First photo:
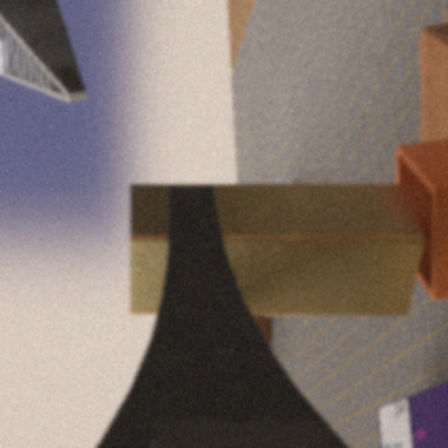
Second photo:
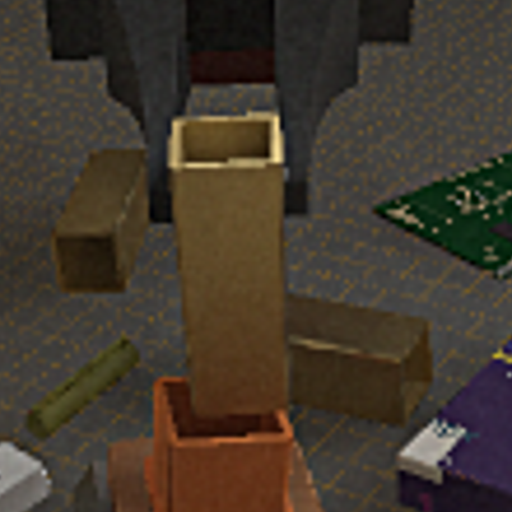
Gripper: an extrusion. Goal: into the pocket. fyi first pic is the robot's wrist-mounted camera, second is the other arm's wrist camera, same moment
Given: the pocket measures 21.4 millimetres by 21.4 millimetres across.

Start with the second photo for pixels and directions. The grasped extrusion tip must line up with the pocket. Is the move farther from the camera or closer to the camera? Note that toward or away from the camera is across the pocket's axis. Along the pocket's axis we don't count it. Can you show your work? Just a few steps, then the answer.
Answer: The second photo: tip at (241, 383), pocket at (222, 407)
The first photo: tip at (404, 249), pocket at (414, 220)
Let g be the gap along the axis, d the offset away from the second photo's camera, and s the offset to the right in the second photo
s ≈ 3.6 mm
In the second photo it looks 4.9 mm out along the axis: 0.83 g + 0.55 d = 4.9
In the first photo it looks 2.9 mm out along the axis: 0.96 g - 0.21 d + 0.17 s = 2.9
Solving: g = 3.3 mm, d = 4.0 mm
Answer: closer
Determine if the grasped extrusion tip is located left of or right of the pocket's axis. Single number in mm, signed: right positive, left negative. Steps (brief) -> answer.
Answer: Tip at (241, 383), pocket at (222, 407)
Gap along the axis ≈ 3.2 mm
Pushed straight in, it lands at (240, 397)
Its miss has a component of 17.7 px right
Scale that way ≈ 4.89 px/mm
Offset = 17.7 / 4.89 = 3.6 mm
Answer: 3.6
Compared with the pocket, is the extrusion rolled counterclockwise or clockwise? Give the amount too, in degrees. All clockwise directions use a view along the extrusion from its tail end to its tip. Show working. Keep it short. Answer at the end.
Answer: Across its tip, its midline runs from (192, 386) to (290, 381)
Matched to the pocket, that would run from (193, 391) to (289, 376)
So it's rolled about 10° clockwise
Answer: clockwise, 10°
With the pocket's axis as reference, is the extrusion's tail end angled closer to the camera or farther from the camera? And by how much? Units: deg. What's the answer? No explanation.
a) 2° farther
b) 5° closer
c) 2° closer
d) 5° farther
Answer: b
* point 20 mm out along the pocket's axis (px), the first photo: (316, 234)
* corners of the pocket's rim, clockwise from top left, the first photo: (398, 153), (432, 193), (432, 292), (399, 244)
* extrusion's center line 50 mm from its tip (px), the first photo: (157, 248)
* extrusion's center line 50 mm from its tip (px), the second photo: (227, 166)
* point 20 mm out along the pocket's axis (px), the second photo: (227, 321)
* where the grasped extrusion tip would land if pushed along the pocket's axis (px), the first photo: (420, 247)
